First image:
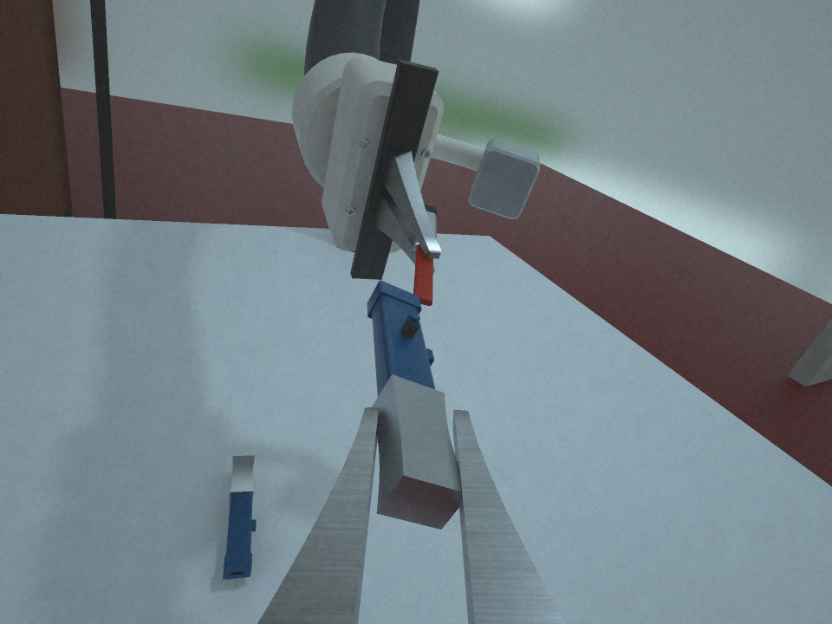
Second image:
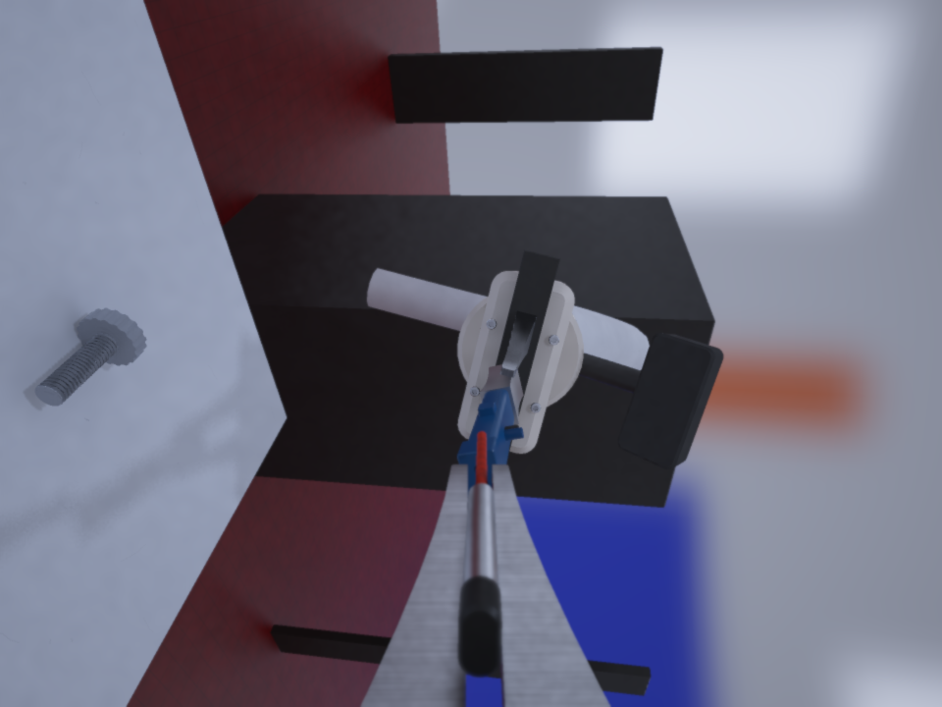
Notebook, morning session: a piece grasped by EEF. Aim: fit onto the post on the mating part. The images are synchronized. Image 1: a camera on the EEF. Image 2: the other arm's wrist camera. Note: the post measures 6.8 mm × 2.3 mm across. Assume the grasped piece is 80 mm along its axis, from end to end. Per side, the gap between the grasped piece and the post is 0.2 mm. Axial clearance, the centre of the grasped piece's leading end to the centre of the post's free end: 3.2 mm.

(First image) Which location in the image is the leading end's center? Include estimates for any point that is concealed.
(392, 300)

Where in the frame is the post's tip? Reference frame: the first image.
(422, 301)

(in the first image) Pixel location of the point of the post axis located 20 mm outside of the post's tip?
(421, 338)

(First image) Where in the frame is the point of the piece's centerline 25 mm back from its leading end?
(399, 342)

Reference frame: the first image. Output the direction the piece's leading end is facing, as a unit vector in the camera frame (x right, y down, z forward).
[-0.11, -0.50, 0.86]

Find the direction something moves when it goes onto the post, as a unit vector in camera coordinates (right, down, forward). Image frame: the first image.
[0.04, -0.58, 0.82]

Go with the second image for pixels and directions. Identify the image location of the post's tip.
(481, 444)

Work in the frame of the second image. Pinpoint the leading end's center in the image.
(481, 477)

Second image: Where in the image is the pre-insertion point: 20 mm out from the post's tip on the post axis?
(482, 422)

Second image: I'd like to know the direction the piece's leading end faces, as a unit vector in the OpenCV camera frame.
[-0.14, 0.27, -0.95]

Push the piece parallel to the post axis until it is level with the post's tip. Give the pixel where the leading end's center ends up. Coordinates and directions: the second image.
(481, 481)

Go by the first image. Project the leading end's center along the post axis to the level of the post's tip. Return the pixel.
(393, 294)

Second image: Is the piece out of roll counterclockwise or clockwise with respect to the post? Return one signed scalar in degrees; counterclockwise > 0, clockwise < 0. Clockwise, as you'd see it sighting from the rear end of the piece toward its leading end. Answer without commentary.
-14

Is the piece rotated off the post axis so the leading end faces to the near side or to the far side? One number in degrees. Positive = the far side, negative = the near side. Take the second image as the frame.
7

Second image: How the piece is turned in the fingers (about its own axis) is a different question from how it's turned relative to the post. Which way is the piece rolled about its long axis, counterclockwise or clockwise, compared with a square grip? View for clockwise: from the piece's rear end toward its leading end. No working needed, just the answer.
clockwise

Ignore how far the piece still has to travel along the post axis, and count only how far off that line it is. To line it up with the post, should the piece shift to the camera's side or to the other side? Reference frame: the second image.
the camera's side

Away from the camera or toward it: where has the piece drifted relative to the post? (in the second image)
Away from it

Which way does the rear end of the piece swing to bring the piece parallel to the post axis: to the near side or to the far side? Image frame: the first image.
far side
